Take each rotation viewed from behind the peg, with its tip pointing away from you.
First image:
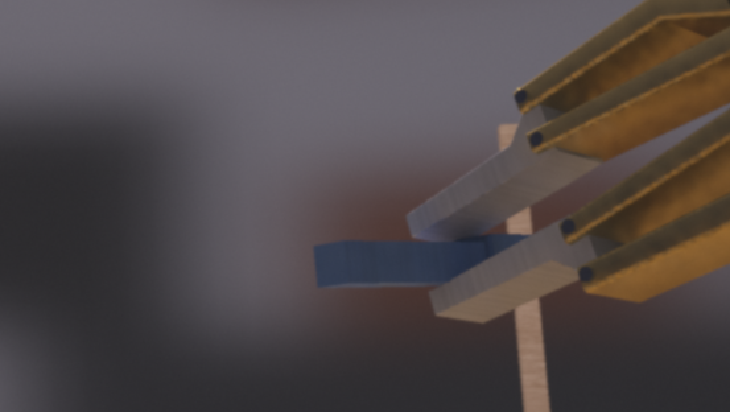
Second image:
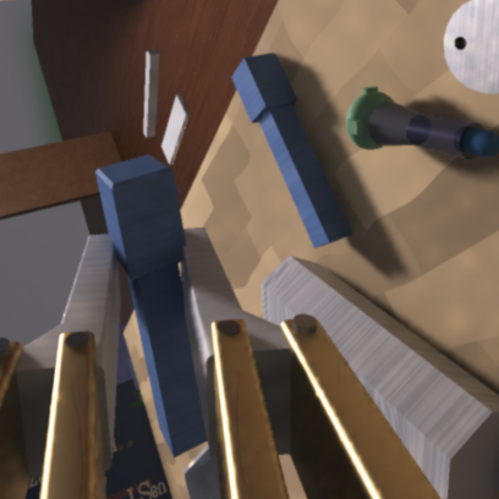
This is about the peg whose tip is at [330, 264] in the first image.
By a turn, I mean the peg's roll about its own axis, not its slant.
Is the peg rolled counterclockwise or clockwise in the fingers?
counterclockwise
